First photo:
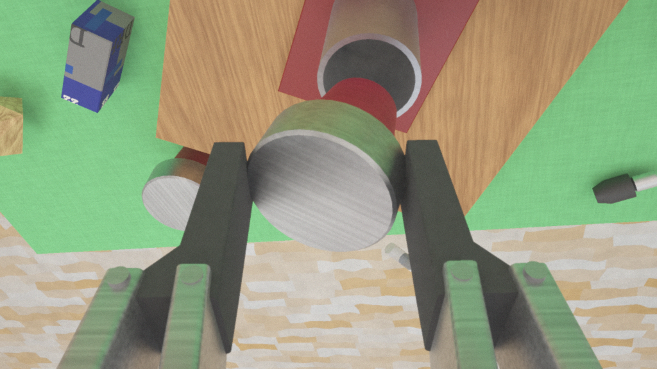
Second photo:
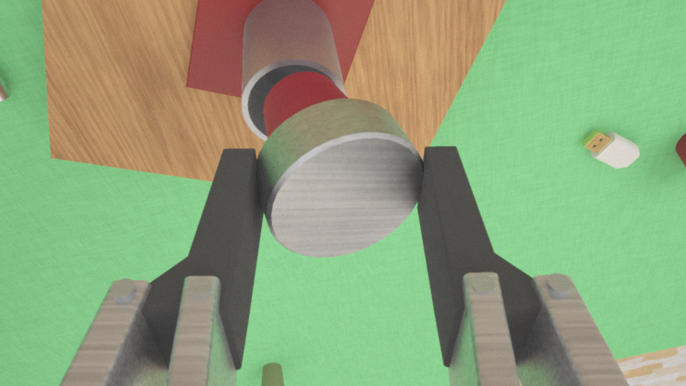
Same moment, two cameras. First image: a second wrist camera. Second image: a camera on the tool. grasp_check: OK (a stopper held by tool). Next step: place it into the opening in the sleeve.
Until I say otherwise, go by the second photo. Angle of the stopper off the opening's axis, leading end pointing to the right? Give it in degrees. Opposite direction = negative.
-12.1

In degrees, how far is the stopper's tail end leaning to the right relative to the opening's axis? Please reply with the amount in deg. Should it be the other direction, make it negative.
12.1

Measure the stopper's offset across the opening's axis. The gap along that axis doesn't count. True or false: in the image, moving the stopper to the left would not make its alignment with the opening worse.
True

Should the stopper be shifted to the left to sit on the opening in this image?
Yes

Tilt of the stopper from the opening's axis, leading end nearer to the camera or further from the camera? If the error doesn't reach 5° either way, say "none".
none

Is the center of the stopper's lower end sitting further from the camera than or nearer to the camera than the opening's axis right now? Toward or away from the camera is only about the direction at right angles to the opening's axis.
Nearer

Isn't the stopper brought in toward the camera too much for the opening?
Yes
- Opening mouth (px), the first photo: [368, 81]
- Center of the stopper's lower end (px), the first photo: [360, 110]
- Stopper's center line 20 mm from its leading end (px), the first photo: [344, 143]
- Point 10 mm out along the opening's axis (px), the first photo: [367, 97]
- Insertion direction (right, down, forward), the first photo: [0.10, -0.67, 0.73]
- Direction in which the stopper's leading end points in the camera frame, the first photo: [0.31, -0.63, 0.71]
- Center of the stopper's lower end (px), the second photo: [301, 106]
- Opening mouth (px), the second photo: [295, 106]
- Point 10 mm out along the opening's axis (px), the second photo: [296, 123]
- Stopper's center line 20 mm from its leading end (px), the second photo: [320, 142]
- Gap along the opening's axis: 8.9 mm
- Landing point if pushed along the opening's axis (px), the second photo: [300, 91]
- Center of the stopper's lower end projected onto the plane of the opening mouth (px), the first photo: [362, 96]

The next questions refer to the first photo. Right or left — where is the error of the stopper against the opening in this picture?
Left

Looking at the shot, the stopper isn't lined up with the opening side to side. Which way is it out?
Left

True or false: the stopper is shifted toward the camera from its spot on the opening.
False

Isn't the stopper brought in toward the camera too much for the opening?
No
